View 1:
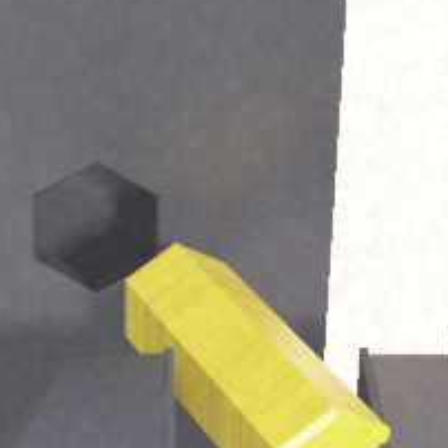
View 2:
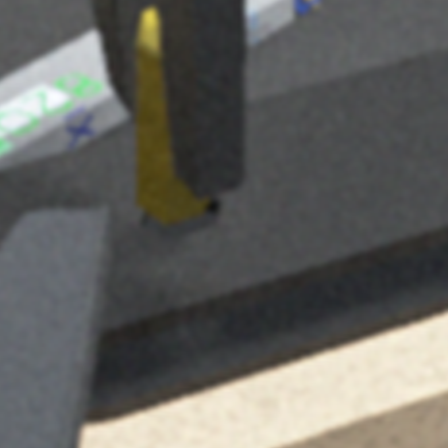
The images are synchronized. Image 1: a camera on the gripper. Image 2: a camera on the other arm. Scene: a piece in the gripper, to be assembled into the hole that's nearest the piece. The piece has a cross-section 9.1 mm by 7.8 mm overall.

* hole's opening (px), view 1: (96, 231)
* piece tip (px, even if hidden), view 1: (173, 296)
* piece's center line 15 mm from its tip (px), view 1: (255, 387)
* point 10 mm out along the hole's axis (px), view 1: (92, 286)
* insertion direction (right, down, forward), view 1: [0.00, -0.48, 0.88]
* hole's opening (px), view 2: (179, 211)
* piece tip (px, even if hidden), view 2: (171, 197)
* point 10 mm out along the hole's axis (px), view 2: (171, 139)
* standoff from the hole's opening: 6.1 mm
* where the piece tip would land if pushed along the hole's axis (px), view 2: (177, 241)
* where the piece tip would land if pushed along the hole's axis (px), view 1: (172, 262)
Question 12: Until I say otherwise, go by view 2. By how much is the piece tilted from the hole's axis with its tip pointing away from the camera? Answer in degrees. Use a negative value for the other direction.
+21
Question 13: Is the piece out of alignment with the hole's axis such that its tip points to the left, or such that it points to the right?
left
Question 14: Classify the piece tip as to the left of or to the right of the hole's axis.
left
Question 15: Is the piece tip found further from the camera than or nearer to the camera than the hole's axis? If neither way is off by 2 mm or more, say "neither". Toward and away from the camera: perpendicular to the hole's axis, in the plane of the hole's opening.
nearer
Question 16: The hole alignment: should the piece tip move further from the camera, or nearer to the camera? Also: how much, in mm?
6.3 mm further
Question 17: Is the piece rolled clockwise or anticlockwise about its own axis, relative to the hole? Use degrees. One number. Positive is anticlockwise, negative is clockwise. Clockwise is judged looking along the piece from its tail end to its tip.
+1
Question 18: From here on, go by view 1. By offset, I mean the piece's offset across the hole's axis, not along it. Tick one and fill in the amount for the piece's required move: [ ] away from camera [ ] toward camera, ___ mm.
Toward camera, 2.4 mm
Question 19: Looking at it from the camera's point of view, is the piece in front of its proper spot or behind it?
behind
